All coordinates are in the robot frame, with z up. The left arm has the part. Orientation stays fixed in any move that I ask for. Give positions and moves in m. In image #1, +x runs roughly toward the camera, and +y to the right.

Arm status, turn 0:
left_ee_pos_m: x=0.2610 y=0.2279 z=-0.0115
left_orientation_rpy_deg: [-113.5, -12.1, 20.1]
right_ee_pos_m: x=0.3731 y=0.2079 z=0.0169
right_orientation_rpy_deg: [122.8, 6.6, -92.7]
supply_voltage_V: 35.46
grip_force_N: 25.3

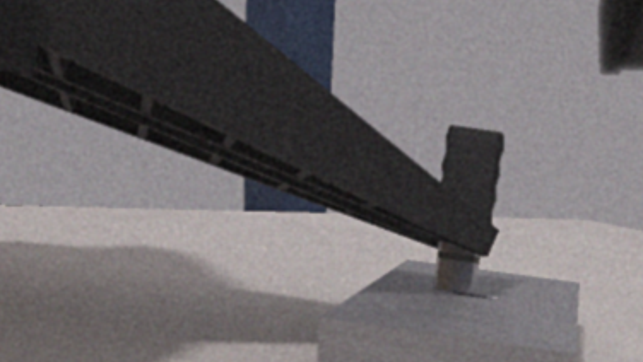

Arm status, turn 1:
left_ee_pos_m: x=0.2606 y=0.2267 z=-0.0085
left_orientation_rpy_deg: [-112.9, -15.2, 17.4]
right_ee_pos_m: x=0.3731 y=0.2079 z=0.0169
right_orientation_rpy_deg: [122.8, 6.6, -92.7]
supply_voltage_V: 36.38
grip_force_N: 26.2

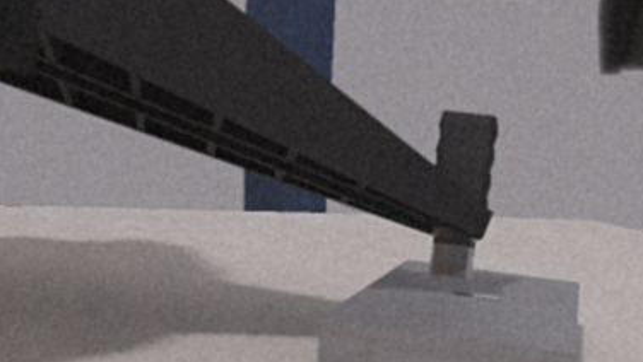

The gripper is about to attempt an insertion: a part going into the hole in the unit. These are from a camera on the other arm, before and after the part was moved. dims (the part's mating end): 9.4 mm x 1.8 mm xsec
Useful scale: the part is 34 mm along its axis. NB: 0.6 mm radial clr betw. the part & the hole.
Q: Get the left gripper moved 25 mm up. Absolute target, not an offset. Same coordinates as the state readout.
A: x=0.2606 y=0.2267 z=0.0165
